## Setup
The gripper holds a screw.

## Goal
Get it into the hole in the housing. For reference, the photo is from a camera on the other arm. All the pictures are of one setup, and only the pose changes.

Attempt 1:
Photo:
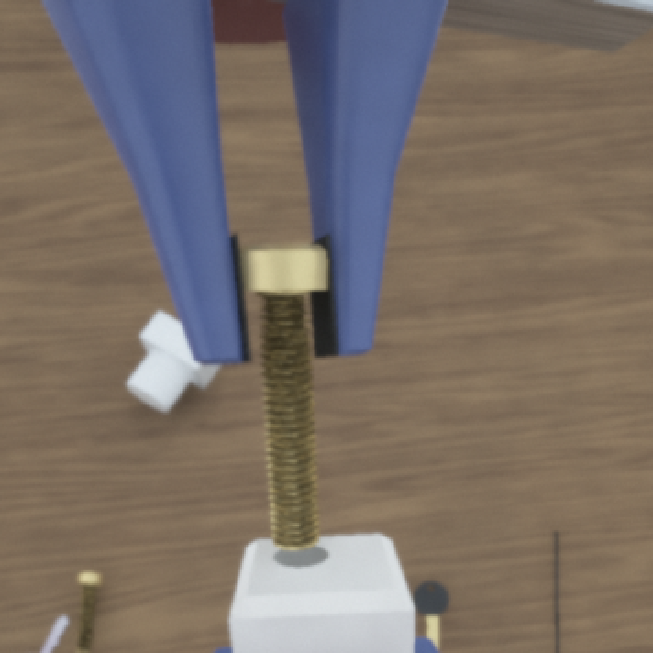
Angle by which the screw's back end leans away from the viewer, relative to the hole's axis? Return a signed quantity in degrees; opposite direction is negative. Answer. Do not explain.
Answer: 0

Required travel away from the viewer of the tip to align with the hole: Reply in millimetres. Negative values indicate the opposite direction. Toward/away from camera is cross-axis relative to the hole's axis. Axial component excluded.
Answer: -2.1

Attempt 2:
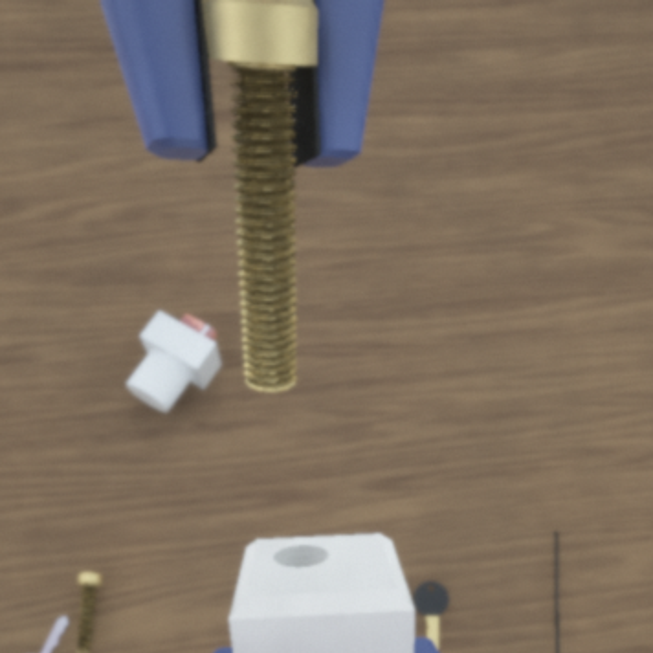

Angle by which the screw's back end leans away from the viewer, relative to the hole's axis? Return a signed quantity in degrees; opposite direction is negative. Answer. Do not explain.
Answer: -17

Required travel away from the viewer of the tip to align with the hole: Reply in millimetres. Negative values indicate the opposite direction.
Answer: -5.4

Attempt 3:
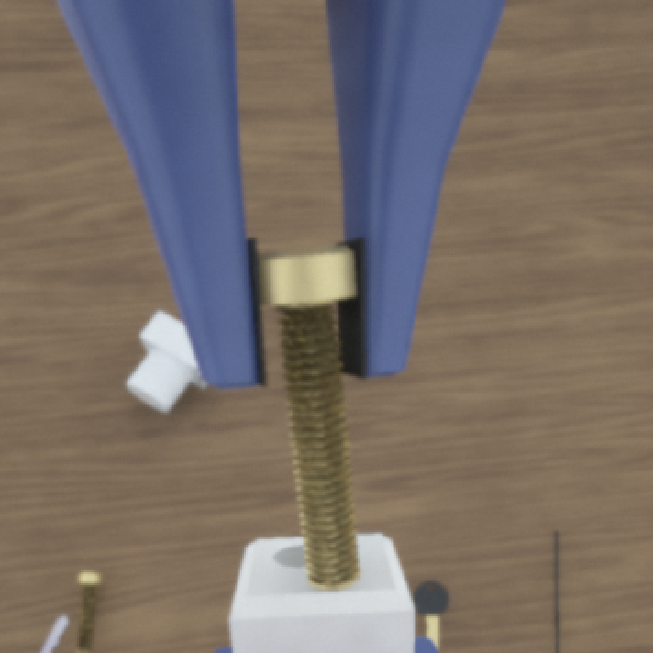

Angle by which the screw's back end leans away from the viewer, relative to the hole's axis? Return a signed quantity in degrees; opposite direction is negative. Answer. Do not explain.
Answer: -1

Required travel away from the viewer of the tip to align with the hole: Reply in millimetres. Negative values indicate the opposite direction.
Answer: 9.8

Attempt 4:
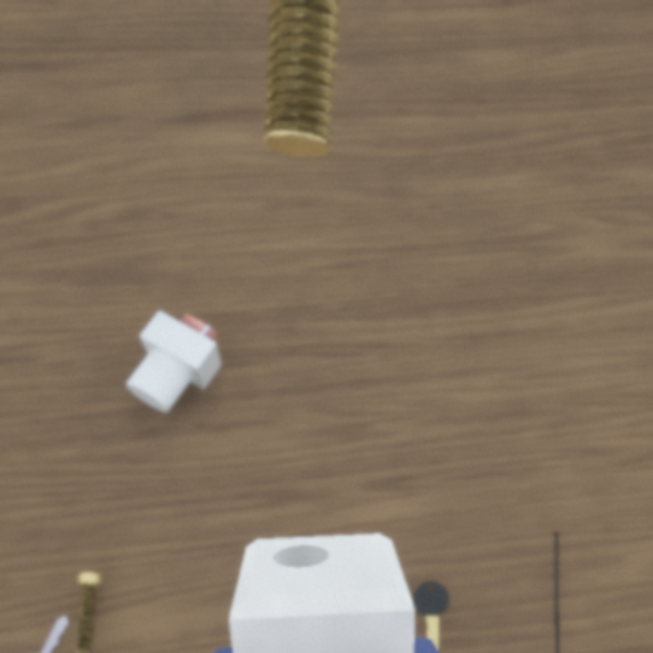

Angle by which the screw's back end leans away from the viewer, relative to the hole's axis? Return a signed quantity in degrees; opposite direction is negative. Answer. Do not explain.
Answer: 4

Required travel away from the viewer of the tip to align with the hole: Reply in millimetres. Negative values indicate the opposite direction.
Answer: 6.1

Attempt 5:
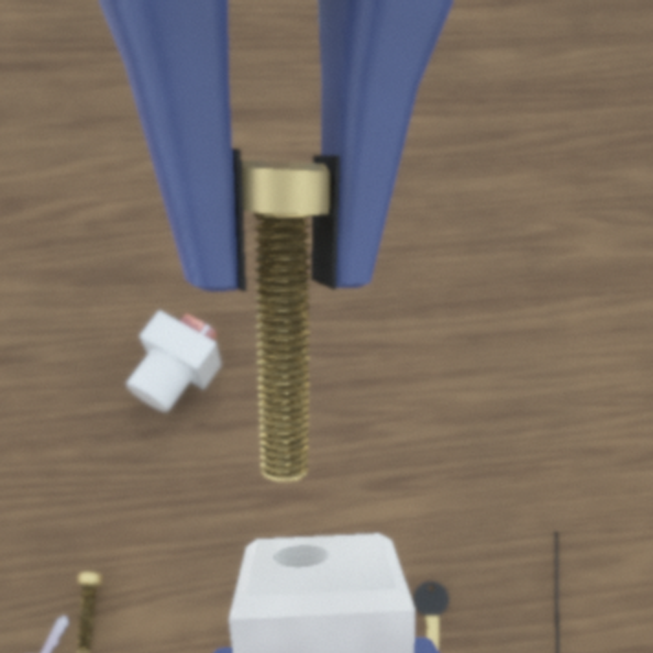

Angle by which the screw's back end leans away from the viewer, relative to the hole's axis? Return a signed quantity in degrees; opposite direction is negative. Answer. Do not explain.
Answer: -9

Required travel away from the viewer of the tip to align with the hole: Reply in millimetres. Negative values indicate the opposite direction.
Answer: -8.0
